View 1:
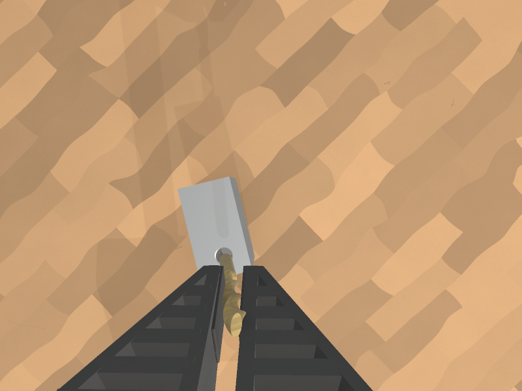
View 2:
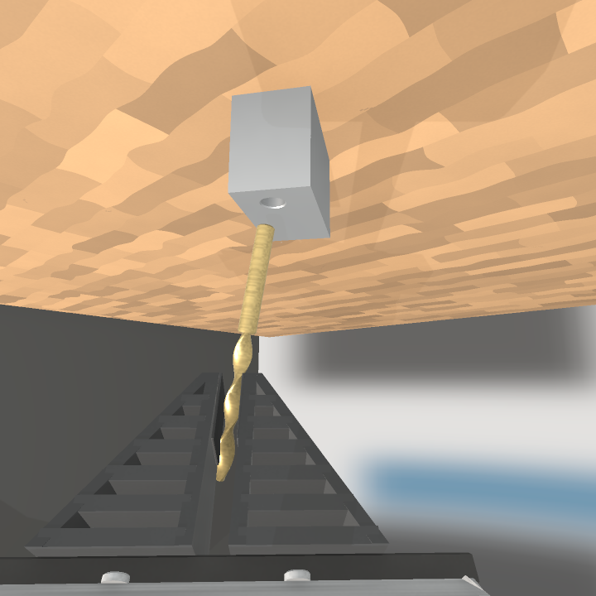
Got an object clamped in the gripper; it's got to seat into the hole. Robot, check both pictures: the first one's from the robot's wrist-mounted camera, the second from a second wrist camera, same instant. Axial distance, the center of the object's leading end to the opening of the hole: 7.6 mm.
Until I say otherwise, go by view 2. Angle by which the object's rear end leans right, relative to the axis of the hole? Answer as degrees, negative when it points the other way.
-9
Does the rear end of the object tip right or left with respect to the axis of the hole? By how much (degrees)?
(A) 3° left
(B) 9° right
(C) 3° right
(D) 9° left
D
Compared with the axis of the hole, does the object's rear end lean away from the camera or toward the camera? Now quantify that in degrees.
Away, 1°
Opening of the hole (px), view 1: (223, 256)
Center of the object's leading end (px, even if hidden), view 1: (225, 259)
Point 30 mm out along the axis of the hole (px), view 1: (213, 272)
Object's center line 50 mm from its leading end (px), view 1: (231, 293)
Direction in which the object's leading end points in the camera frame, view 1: [-0.14, 0.00, 0.99]
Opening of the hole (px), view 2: (272, 203)
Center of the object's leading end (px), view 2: (266, 226)
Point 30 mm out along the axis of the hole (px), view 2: (271, 298)
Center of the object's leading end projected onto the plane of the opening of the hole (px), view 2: (266, 203)
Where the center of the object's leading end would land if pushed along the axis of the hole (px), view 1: (227, 256)
